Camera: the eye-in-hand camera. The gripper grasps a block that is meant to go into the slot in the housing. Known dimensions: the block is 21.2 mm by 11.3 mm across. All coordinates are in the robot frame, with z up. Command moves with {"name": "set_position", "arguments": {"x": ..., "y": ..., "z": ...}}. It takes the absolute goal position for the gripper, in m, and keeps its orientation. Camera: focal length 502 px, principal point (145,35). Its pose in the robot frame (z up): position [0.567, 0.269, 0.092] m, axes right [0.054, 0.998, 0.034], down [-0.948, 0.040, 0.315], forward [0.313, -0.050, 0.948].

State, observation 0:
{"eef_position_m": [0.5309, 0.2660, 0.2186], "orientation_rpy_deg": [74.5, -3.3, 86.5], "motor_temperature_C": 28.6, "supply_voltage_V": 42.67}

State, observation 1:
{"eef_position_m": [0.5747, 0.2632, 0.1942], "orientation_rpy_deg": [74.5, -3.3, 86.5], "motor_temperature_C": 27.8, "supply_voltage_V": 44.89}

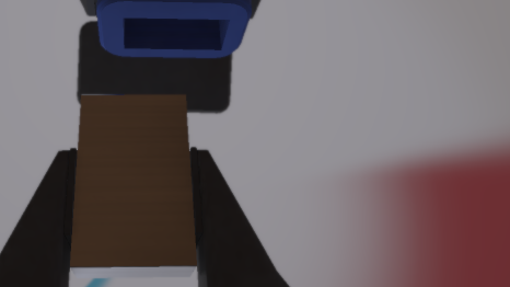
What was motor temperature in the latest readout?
27.8 C

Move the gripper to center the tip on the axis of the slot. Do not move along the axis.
{"name": "set_position", "arguments": {"x": 0.5759, "y": 0.2721, "z": 0.1911}}

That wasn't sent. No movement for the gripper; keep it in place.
{"name": "set_position", "arguments": {"x": 0.5747, "y": 0.2632, "z": 0.1942}}

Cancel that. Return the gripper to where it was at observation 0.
{"name": "set_position", "arguments": {"x": 0.5309, "y": 0.2660, "z": 0.2186}}
